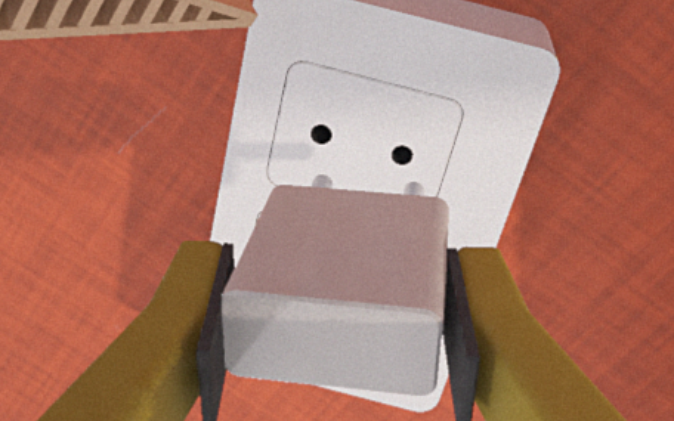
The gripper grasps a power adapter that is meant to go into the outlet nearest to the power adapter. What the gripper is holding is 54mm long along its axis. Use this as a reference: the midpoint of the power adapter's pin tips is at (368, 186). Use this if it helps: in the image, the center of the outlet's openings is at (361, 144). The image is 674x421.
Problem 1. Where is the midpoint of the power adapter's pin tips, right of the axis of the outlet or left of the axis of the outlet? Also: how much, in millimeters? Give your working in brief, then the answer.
Tip at (368, 186), outlet at (361, 144)
Gap along the axis ≈ 19.8 mm
Pushed straight in, it lands at (376, 147)
Its miss has a component of 14.7 px right
Scale that way ≈ 4.4 px/mm
Offset = 14.7 / 4.4 = 3.3 mm
So: right, 3.3 mm
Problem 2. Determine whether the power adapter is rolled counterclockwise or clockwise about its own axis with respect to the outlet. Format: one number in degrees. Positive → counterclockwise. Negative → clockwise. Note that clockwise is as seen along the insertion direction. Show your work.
Across its tip, its midline runs from (313, 181) to (424, 190)
Matched to the outlet, that would run from (314, 171) to (422, 200)
So it's rolled about 12° counterclockwise
So: +12
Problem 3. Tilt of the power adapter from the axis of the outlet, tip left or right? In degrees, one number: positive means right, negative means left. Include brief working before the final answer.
Tip at (368, 186)
50 mm back along its center line: (332, 329)
If it were straight, that would be at (339, 330)
The difference has a component of 7.4 px left
At about 6.43 px/mm, that's 7.4 / 6.43 = 1.2 mm
Its tail end leans asin(1.2 / 50) = 1° that way, so its tip points right
So: +1
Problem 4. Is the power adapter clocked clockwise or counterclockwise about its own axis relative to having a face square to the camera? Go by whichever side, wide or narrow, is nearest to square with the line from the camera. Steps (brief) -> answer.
Across its tip, its midline runs from (313, 181) to (424, 190)
Square to the camera, that would run from (314, 172) to (422, 200)
So it's rolled about 11° counterclockwise
So: counterclockwise
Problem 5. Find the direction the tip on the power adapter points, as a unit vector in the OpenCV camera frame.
[0.15, -0.45, 0.88]
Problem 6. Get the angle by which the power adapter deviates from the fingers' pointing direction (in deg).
8 degrees
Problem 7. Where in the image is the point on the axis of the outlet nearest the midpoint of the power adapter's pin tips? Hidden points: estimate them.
(352, 183)
